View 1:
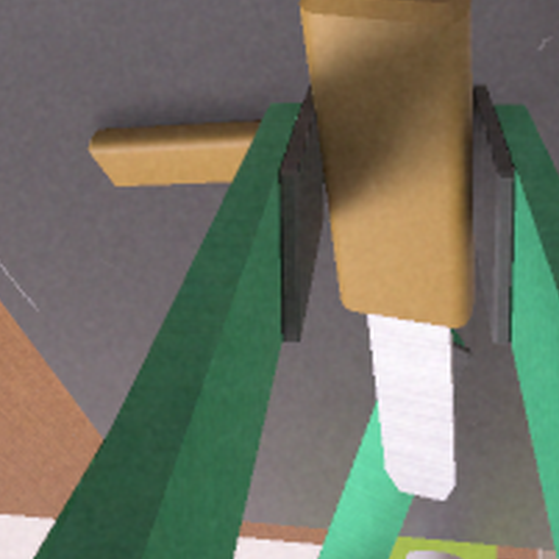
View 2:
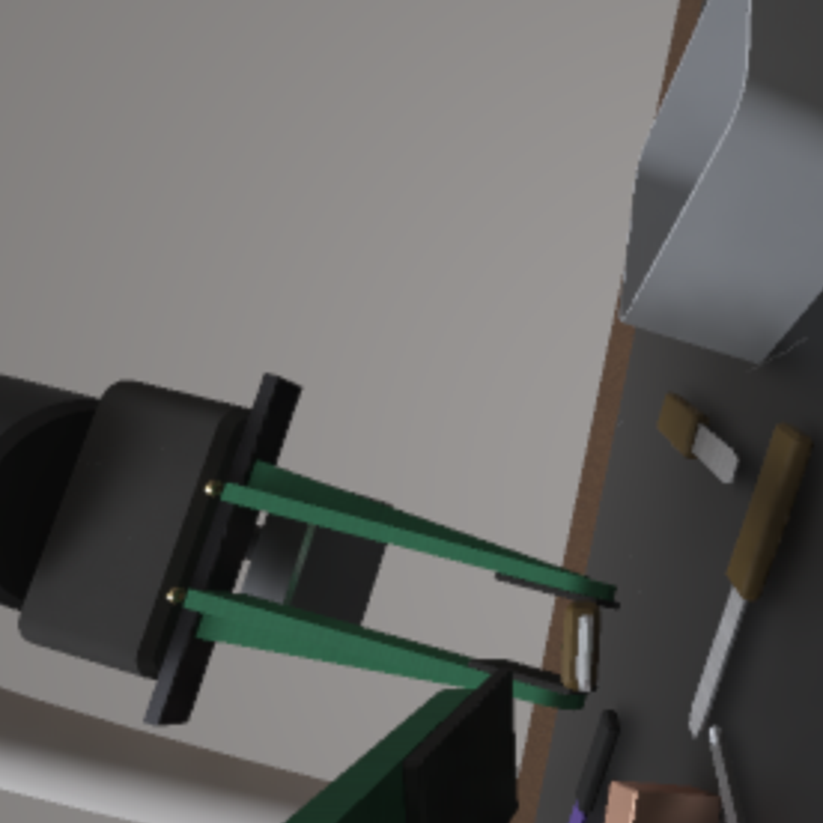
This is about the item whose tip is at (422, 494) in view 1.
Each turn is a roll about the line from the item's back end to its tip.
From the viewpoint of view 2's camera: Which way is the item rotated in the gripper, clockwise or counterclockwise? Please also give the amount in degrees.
13° counterclockwise

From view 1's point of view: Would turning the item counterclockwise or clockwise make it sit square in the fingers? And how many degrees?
13° counterclockwise

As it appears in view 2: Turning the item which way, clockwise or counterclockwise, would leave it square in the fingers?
clockwise

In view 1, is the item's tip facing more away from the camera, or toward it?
away
